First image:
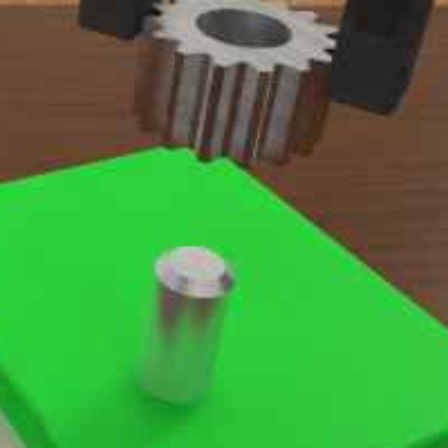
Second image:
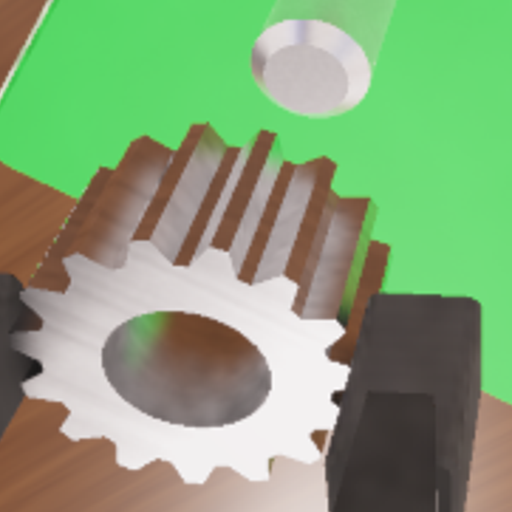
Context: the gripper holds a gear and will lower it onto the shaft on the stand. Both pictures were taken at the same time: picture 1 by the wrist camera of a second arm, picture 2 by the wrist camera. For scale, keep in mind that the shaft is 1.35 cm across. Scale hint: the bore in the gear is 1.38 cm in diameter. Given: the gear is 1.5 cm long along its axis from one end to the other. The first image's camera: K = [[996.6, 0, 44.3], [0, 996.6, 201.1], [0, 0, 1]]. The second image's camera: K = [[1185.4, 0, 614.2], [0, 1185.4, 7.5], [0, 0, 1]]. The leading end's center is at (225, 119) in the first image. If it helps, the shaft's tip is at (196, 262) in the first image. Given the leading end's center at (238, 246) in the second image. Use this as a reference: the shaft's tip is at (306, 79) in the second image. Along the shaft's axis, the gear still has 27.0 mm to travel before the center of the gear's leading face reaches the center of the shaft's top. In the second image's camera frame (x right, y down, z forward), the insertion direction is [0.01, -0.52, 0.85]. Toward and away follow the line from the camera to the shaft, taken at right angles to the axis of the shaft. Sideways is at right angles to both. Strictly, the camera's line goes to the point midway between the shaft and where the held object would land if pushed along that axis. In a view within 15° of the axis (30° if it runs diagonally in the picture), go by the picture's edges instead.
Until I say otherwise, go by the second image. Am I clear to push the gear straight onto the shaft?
Yes. It's lined up and straight, so slide it straight on.
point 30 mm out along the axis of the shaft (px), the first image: (229, 101)
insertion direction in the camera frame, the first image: [-0.08, 0.83, 0.55]
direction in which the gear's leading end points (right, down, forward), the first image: [-0.08, 0.83, 0.55]
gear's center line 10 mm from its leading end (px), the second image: (205, 327)
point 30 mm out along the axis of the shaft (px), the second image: (228, 269)
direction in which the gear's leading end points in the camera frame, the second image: [0.01, -0.52, 0.85]
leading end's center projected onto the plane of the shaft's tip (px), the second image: (306, 79)
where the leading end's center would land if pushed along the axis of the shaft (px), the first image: (196, 262)
